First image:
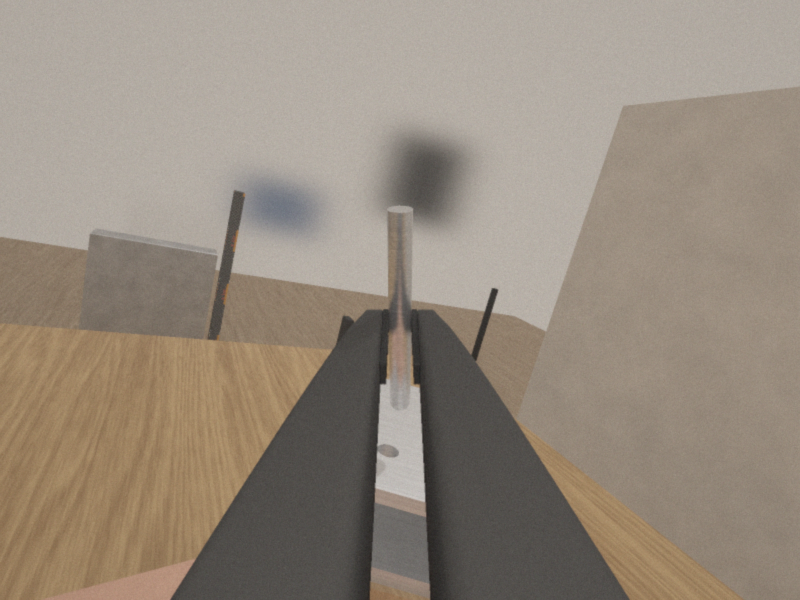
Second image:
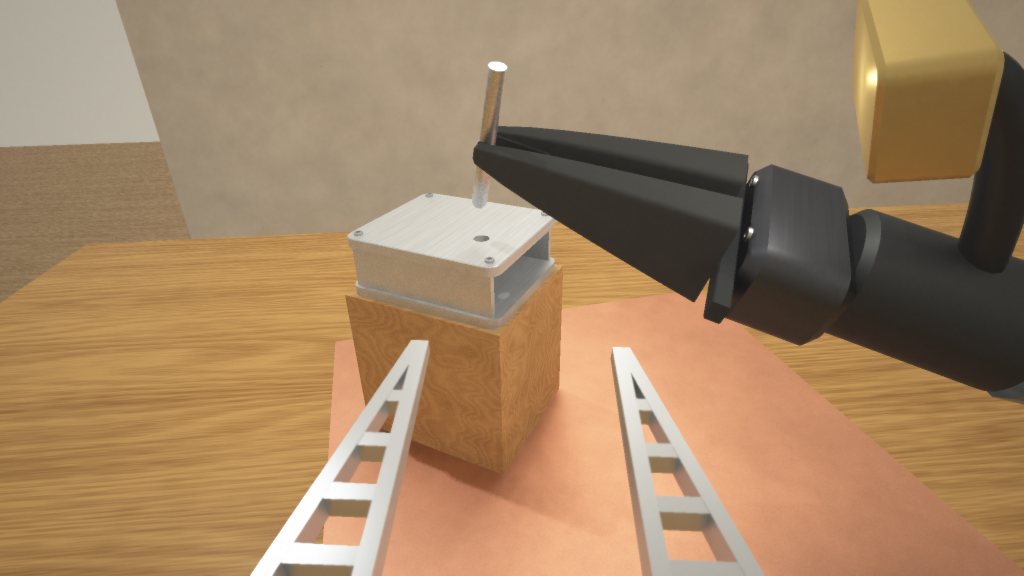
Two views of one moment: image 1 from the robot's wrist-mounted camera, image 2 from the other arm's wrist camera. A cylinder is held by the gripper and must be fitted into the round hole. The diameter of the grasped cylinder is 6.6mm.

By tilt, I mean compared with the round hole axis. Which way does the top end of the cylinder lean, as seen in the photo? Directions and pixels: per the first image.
Left
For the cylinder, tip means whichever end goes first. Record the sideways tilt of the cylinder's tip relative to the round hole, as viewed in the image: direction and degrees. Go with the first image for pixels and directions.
Right, 12°
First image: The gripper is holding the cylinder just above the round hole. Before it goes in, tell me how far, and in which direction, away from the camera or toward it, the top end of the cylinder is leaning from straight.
18 degrees, toward the camera
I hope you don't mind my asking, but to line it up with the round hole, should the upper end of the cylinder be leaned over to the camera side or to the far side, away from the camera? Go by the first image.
Far side
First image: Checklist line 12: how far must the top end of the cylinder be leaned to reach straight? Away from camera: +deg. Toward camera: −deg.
18°
